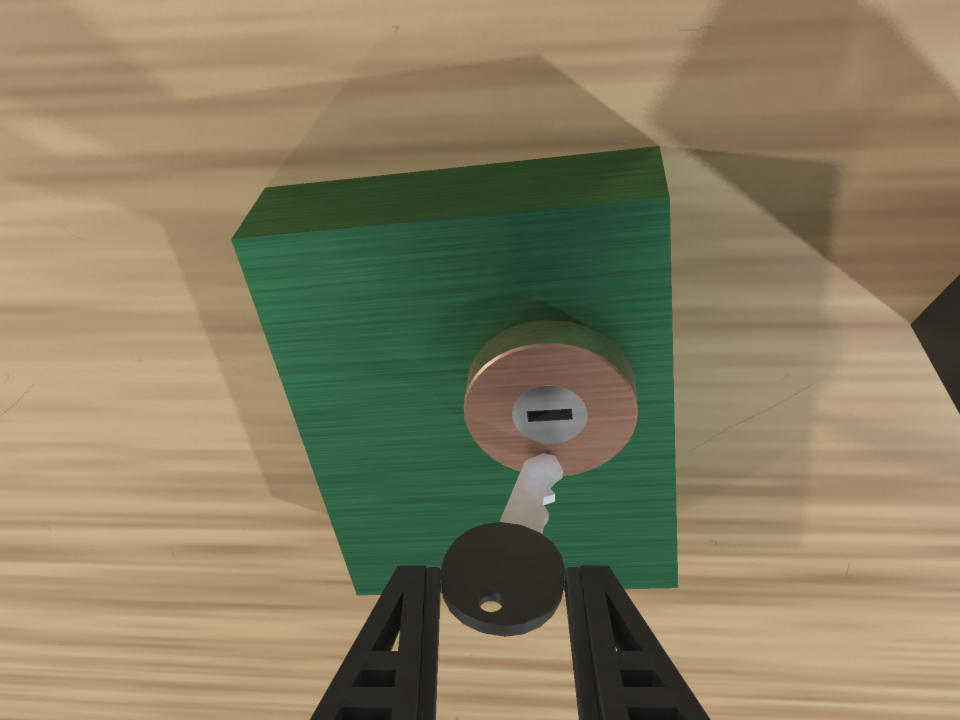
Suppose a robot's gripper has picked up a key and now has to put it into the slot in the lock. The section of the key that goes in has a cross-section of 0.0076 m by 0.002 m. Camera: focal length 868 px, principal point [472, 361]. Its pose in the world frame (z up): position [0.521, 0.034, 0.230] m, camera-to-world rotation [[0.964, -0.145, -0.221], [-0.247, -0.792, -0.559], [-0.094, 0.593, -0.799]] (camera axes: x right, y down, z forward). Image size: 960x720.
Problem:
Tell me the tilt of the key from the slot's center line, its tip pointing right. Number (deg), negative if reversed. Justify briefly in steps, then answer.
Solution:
Tip at [549, 458]
30 mm back along its center line: [499, 585]
If it were straight, that would be at [544, 586]
The difference has a component of 46.1 px left
At about 6.23 px/mm, that's 46.1 / 6.23 = 7.4 mm
Its rear end leans asin(7.4 / 30) = 14° that way, so its tip points right
So: +14

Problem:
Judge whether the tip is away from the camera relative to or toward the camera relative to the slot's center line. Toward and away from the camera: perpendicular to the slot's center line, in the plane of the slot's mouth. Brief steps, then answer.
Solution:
Tip at [549, 458], slot at [549, 415]
Gap along the axis ≈ 0.5 mm
Pushed straight in, it lands at [549, 456]
Its miss has a component of 41.3 px away from the camera
Scale that way ≈ 4.09 px/mm
Offset = 41.3 / 4.09 = 10.1 mm
So: Away

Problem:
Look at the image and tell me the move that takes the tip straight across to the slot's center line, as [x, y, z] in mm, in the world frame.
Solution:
[2.1, 9.9, 0.0]

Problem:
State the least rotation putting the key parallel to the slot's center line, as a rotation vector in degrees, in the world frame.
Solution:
[0, 15, 0]

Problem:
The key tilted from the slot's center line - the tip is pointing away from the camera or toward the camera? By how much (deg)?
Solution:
3° toward

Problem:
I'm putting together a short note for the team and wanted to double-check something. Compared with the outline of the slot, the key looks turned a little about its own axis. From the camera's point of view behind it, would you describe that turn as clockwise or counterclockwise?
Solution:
Clockwise

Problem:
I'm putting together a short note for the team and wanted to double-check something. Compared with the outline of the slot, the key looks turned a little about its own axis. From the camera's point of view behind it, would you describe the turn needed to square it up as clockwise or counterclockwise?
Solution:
Counterclockwise

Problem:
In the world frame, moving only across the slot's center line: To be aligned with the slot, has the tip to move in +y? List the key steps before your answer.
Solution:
Move right ≈ -0.2 mm, along [0.98, -0.22, 0.00]
Move away from the camera ≈ -10.1 mm, along [-0.22, -0.98, 0.00]
y: -0.2 × -0.22 + -10.1 × -0.98 = 9.9 mm
So: Yes

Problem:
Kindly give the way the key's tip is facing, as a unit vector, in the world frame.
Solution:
[0.25, 0.00, -0.97]

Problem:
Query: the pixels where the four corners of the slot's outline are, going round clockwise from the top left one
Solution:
[526, 411], [571, 408], [572, 419], [528, 421]

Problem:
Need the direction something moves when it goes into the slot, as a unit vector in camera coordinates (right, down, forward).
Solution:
[0.09, -0.59, 0.80]

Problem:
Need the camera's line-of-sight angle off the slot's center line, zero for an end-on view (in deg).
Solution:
40

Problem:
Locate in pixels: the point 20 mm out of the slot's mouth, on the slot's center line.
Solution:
[546, 494]

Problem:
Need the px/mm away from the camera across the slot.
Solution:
4.2

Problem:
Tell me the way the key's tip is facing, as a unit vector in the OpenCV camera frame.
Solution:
[0.33, -0.61, 0.72]
